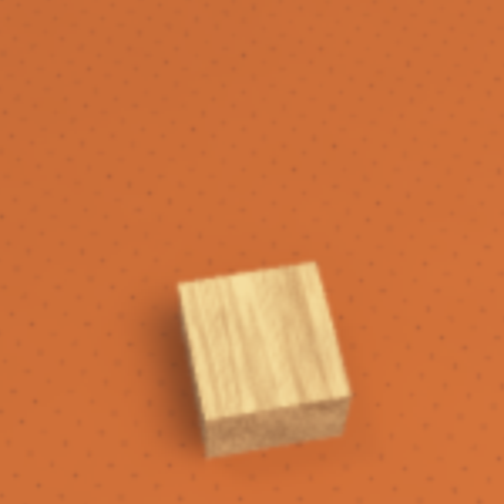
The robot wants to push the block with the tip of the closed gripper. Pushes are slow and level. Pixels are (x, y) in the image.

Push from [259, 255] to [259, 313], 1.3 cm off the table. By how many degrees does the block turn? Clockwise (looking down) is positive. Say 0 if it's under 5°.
0
